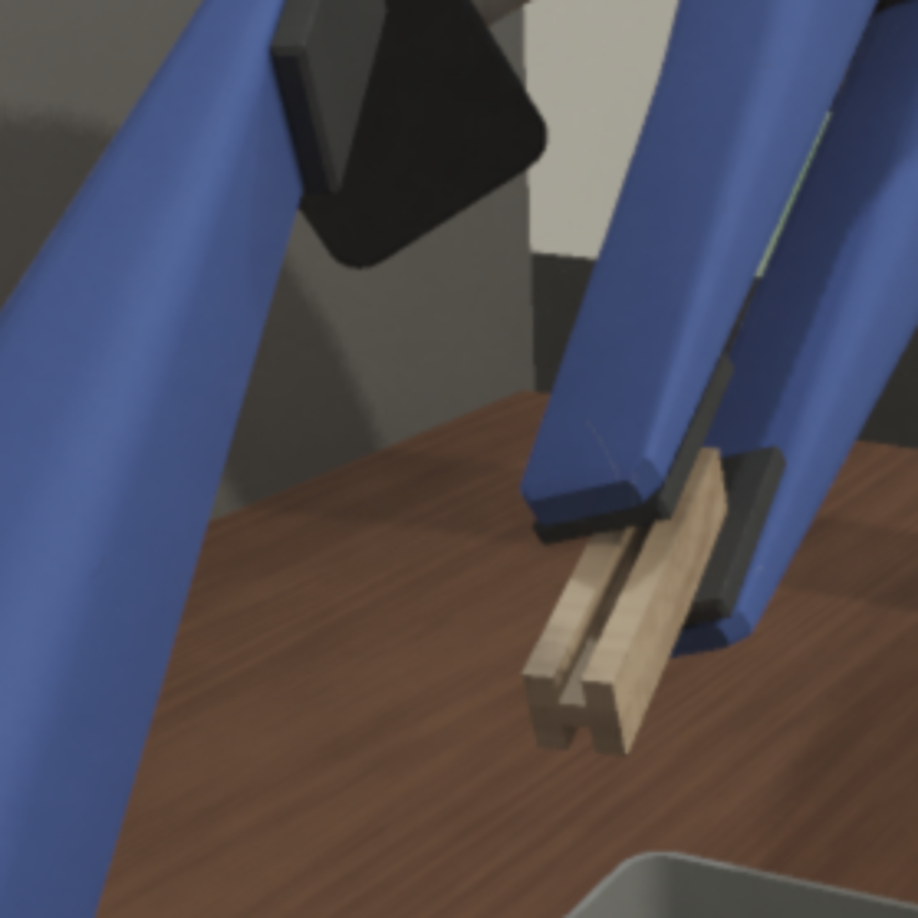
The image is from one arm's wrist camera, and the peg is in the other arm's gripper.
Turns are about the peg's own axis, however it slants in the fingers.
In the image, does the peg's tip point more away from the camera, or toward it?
toward
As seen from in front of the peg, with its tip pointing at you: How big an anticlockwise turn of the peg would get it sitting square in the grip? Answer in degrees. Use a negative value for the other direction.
19
